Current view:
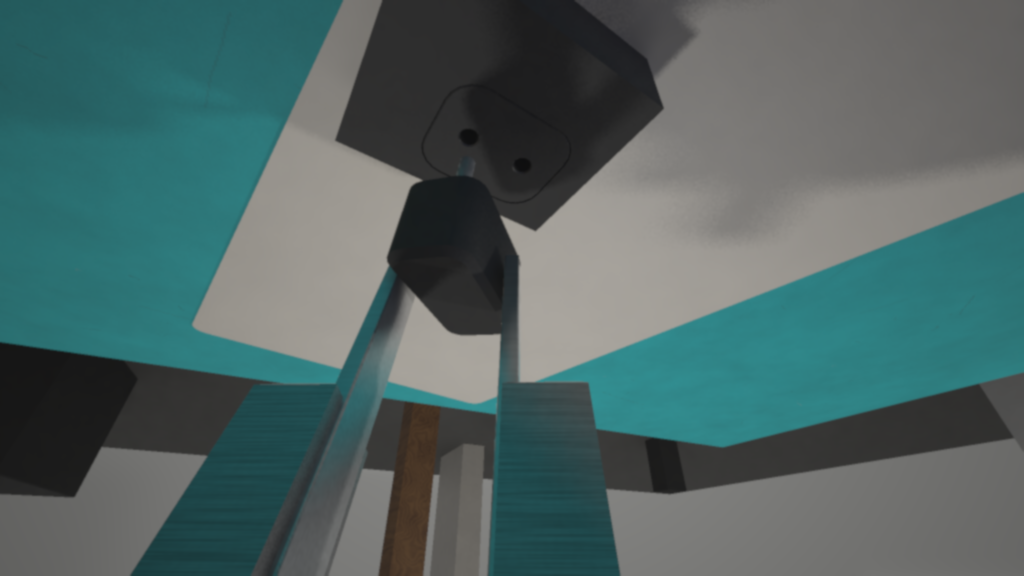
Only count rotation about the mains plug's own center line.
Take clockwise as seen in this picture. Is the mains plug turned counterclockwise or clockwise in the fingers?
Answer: Counterclockwise
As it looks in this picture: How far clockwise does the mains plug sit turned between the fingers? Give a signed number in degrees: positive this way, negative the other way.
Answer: -14
